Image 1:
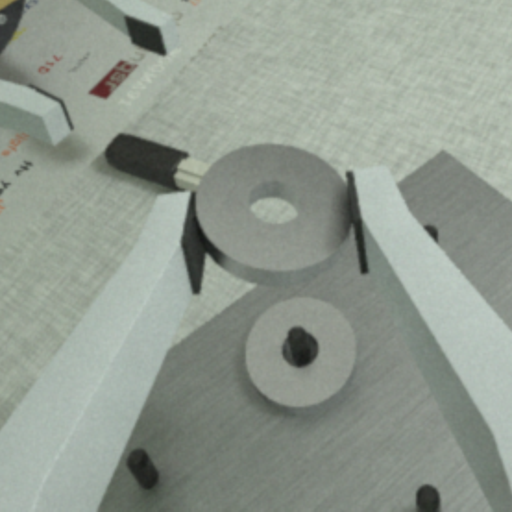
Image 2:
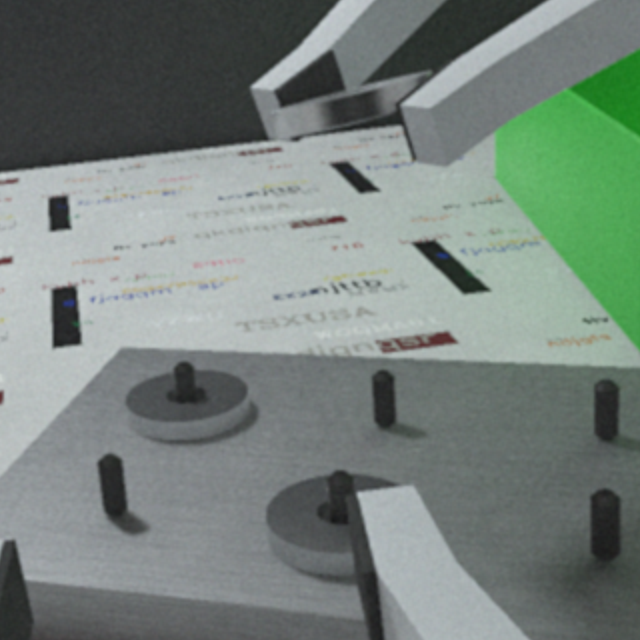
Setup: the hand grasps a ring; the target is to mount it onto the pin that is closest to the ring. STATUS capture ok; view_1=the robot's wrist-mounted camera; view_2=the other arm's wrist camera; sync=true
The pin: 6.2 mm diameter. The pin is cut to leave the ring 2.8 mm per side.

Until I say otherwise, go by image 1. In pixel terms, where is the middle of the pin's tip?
[296, 333]
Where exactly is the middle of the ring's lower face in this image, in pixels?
[272, 218]
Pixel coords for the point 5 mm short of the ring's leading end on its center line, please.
[274, 203]
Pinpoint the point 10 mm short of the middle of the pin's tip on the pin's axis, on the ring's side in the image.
[291, 315]
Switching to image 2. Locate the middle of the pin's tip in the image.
[340, 473]
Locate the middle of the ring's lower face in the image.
[357, 117]
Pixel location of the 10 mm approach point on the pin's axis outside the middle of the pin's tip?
[337, 432]
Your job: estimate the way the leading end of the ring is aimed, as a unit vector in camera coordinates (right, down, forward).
[0.25, 0.96, 0.12]
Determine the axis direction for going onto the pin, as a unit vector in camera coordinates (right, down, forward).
[0.10, 0.95, 0.29]
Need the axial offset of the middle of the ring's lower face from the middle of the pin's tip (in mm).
77.4 mm
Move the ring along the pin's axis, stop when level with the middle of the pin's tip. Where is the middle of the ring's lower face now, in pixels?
[374, 444]
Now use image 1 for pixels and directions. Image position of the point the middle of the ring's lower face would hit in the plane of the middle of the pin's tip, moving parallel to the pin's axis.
[312, 381]
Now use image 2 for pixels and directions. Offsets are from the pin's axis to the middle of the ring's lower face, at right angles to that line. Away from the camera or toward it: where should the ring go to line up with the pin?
Toward it
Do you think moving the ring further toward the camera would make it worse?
No
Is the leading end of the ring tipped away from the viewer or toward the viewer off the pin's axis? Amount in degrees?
Toward, 9°
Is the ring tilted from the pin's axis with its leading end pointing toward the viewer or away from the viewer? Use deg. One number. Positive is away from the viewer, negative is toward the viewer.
-9
